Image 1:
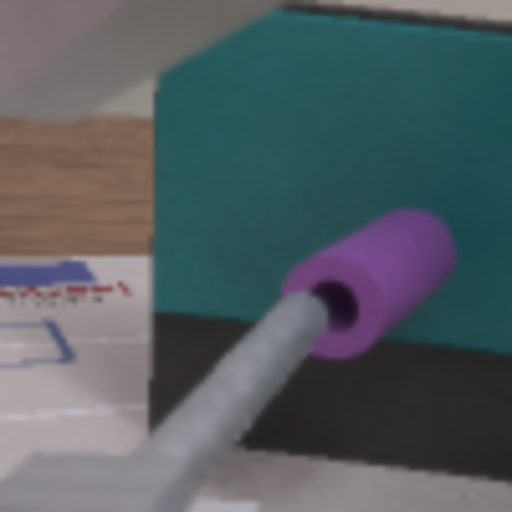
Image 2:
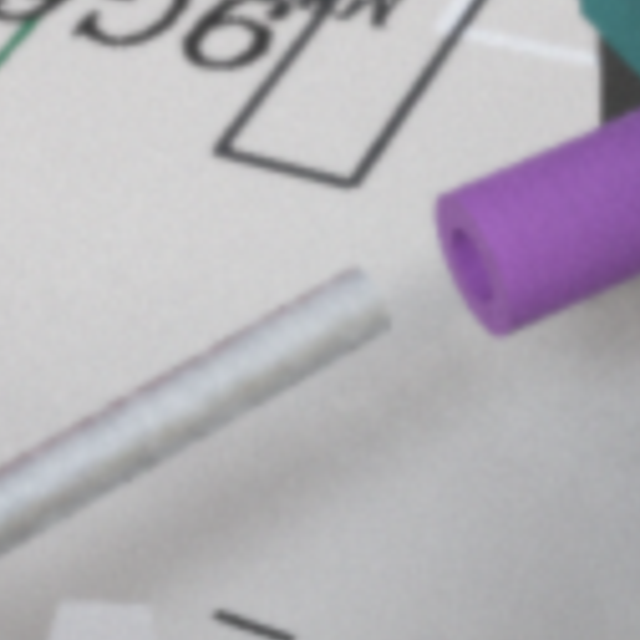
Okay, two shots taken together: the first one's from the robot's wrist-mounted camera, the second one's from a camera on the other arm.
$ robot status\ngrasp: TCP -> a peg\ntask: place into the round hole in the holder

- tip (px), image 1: [301, 317]
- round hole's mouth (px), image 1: [332, 307]
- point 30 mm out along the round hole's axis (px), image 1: [244, 367]
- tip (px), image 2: [369, 298]
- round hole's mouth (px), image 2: [471, 265]
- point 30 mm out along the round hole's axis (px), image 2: [181, 392]
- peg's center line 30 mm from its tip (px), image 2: [88, 460]
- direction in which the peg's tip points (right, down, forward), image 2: [0.82, -0.46, 0.35]
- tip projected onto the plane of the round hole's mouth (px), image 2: [469, 255]
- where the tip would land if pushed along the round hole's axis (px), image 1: [329, 299]
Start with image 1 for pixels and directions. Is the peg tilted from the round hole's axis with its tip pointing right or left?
left
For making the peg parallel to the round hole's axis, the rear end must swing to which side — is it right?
no
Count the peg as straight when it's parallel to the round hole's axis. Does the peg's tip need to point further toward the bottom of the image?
Yes
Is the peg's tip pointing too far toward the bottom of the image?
No
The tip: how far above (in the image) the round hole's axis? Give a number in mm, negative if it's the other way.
+1
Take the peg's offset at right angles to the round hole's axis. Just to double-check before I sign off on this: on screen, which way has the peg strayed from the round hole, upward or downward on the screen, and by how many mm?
Upward, 1 mm
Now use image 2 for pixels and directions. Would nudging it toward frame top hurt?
Yes
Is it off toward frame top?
Yes
